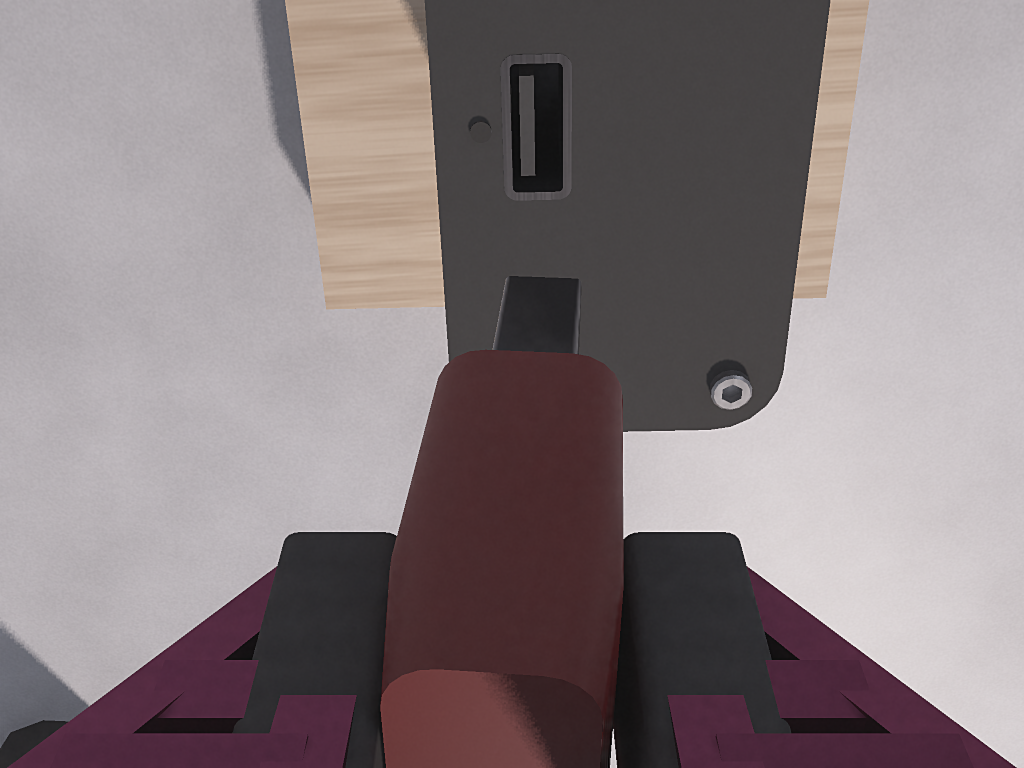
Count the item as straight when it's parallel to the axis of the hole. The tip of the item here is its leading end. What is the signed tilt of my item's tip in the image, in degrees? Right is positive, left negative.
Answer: 5°
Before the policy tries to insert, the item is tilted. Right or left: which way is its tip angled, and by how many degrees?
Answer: Right, 5 degrees
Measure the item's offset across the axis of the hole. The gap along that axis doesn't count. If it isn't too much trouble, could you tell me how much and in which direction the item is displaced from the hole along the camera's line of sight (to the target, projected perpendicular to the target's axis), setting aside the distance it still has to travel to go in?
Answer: 0.7 mm away from the camera
